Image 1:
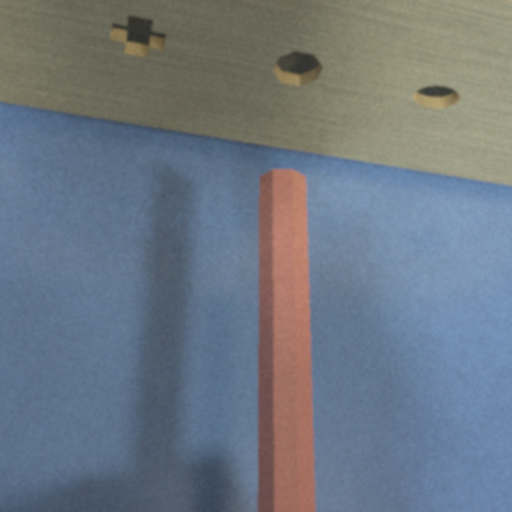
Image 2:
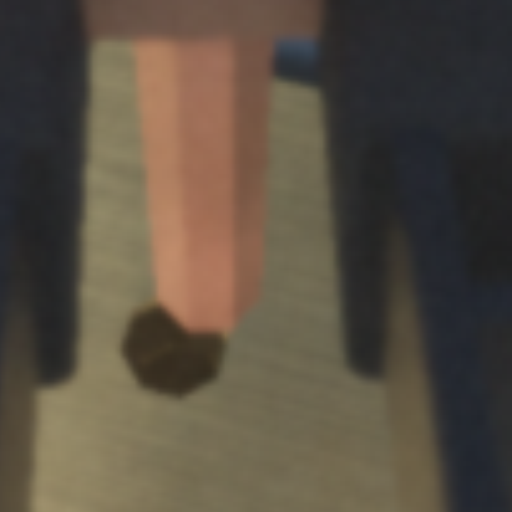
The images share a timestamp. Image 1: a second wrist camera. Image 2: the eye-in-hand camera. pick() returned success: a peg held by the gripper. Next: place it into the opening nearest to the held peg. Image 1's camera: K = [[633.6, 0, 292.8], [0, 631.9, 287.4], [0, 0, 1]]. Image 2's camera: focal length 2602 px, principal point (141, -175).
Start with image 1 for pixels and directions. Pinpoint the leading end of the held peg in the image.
(282, 181)
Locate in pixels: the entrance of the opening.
(297, 69)
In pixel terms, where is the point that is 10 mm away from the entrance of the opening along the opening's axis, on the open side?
(299, 121)
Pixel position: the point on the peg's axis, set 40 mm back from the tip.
(286, 470)
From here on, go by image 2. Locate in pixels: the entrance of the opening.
(174, 343)
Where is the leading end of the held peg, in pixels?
(209, 278)
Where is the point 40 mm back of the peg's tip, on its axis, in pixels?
(204, 66)
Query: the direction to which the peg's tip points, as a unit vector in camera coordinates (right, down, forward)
[0.03, 0.42, 0.91]
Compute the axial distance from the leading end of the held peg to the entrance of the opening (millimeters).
21.4 mm
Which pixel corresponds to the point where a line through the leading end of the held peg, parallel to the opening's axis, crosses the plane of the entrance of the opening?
(211, 359)
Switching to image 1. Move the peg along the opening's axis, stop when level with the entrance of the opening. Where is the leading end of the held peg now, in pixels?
(280, 64)
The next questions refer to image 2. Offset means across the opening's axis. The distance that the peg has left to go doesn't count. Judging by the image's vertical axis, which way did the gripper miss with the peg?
Down
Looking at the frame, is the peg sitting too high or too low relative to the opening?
Too low
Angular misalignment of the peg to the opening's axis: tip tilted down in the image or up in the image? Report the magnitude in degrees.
0°
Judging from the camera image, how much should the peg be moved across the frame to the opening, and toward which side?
2.7 mm toward the left
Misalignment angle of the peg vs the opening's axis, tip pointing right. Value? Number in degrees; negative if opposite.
0
